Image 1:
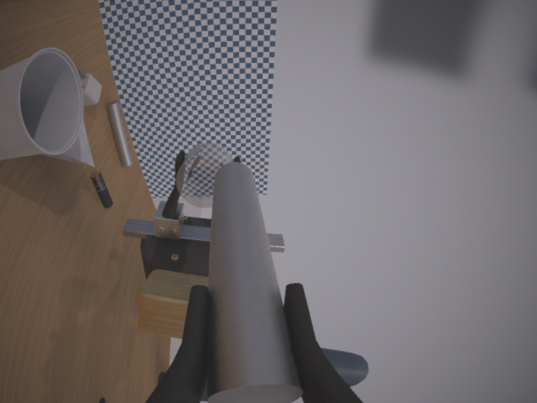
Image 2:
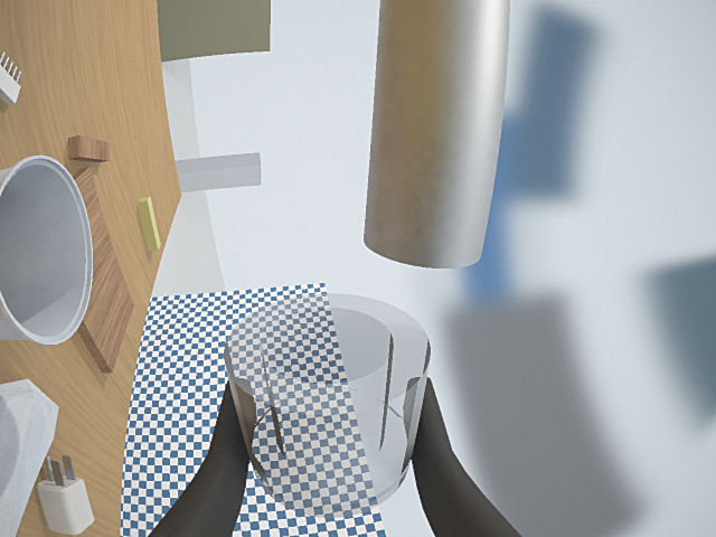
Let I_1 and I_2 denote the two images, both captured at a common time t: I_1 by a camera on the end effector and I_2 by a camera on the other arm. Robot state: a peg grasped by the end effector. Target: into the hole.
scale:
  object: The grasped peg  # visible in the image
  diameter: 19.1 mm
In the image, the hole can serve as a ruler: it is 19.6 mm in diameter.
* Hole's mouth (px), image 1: (203, 183)
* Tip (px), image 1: (234, 180)
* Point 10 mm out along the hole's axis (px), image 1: (201, 191)
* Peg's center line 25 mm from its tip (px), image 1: (236, 207)
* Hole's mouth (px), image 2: (326, 339)
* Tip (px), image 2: (422, 244)
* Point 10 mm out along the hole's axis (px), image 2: (325, 278)
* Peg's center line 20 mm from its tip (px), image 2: (437, 117)
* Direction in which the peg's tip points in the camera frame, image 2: [-0.06, 0.91, 0.41]
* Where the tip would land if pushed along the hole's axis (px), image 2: (416, 308)
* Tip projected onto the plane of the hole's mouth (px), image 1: (234, 171)
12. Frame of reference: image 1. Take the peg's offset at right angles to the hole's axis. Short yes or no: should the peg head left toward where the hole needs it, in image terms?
Yes
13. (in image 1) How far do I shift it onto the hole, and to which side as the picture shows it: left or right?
15 mm to the left
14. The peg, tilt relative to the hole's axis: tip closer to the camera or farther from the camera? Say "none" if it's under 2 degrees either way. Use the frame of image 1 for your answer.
none
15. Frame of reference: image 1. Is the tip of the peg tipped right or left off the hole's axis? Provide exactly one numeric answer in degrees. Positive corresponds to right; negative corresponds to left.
-3
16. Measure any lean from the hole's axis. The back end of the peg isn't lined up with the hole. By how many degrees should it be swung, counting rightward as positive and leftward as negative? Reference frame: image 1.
-3°
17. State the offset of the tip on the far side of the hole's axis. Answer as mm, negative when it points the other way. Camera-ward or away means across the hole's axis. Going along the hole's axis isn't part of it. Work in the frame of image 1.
-10
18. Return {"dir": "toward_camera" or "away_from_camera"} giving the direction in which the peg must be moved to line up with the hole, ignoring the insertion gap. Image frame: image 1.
{"dir": "away_from_camera"}
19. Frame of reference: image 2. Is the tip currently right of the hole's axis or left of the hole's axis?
Right
